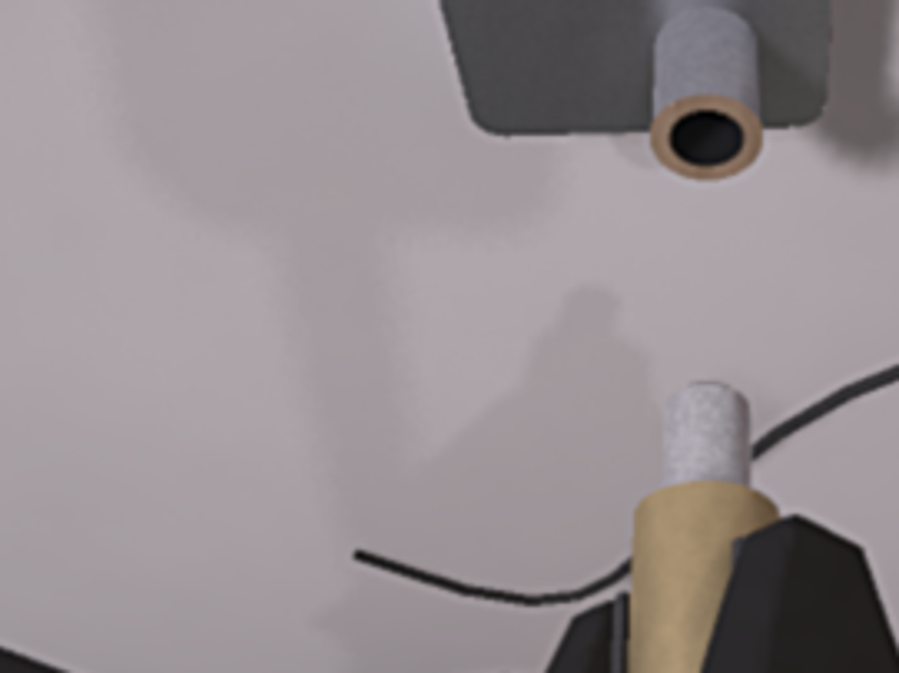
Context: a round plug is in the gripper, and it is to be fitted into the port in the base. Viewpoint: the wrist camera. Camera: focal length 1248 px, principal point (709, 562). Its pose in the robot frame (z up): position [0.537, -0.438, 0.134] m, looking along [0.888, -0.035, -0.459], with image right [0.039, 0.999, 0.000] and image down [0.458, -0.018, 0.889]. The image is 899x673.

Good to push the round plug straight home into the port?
No. Shift the round plug 4.3 mm away from the camera. Then push it straight in.
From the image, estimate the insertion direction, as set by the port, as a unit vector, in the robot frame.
[0.00, 0.00, -1.00]
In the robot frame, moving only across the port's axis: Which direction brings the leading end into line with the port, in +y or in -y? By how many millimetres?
-y, 0.3 mm
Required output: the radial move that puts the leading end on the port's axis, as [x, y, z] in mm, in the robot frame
[4.3, -0.3, 0.0]
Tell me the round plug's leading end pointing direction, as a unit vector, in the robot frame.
[0.00, 0.00, -1.00]
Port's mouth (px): (706, 138)
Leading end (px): (707, 398)
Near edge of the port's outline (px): (706, 109)
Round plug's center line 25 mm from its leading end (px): (707, 622)
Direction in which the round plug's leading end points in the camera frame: [0.00, -0.89, 0.46]
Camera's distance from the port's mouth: 15.7 cm
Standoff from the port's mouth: 40.4 mm
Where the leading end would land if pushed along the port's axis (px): (707, 111)
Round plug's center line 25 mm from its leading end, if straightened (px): (707, 622)
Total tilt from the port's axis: 0°
